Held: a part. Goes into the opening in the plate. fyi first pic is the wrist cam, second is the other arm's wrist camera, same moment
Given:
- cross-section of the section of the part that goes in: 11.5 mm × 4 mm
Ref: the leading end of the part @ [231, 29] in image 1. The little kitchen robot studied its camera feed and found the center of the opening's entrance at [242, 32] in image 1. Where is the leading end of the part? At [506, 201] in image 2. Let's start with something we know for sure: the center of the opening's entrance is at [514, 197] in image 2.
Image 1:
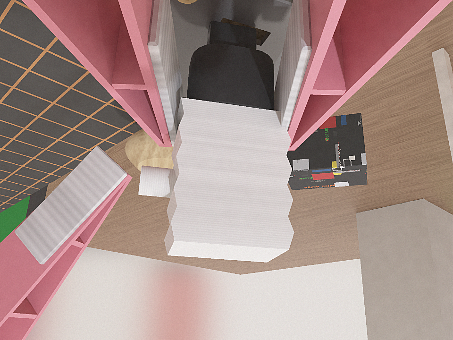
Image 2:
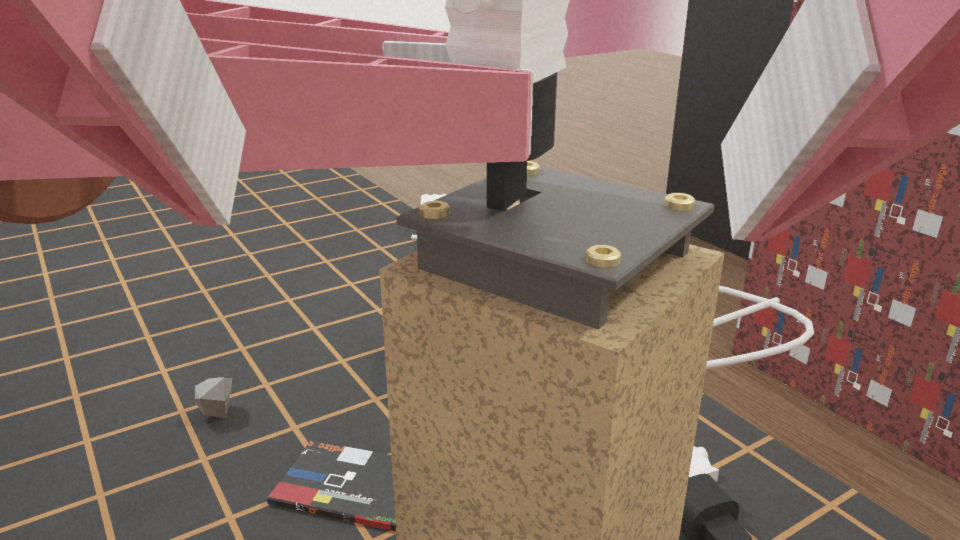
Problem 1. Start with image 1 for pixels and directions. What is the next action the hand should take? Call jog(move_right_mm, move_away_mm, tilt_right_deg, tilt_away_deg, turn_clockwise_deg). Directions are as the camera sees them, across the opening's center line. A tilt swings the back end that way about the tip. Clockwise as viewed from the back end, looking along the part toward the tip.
jog(2.8, 1.2, 0, 0, 10)

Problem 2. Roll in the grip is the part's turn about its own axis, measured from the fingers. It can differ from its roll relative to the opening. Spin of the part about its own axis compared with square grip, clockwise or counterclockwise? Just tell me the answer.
clockwise
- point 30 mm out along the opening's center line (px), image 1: [241, 138]
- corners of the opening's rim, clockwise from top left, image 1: [223, 17], [271, 32], [261, 46], [214, 32]
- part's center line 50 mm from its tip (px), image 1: [226, 223]
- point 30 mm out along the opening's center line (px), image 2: [518, 53]
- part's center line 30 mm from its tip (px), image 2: [509, 54]
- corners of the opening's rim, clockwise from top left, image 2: [486, 203], [520, 187], [542, 192], [508, 209]
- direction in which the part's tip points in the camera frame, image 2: [0.00, 0.90, 0.43]
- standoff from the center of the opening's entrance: 0.2 mm
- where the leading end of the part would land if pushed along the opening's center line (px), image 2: [506, 201]
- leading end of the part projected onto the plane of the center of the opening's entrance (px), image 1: [231, 29]
